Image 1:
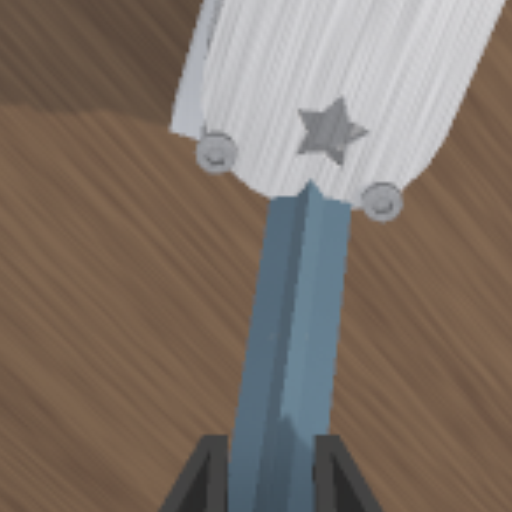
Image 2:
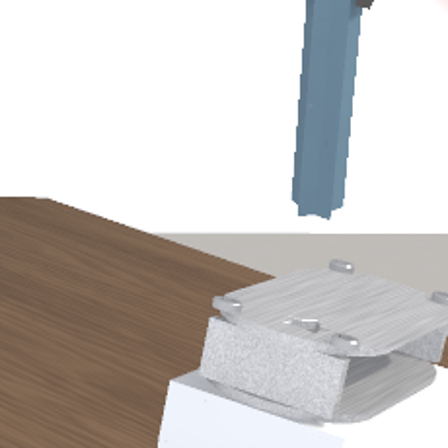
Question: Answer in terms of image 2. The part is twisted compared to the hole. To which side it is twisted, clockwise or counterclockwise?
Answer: Counterclockwise

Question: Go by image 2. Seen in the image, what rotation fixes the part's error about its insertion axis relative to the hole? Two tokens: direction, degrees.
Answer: clockwise 18

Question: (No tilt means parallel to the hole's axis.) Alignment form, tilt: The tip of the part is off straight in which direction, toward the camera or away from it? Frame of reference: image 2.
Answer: The tip is off straight by 18° away from the camera.

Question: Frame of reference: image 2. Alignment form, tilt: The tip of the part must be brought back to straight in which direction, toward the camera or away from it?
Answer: The tip must be brought back 18° toward the camera.

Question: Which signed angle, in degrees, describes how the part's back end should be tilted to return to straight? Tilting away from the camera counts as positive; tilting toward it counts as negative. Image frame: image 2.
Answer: +18°

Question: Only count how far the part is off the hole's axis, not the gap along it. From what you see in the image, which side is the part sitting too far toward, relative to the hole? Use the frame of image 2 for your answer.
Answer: The left

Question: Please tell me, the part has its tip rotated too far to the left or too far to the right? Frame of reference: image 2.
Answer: Too far to the right.

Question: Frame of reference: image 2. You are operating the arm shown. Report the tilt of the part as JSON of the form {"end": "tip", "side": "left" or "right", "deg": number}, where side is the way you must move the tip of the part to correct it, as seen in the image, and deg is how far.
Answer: {"end": "tip", "side": "left", "deg": 7}

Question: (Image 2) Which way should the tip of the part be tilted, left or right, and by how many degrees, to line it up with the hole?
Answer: Left, 7 degrees
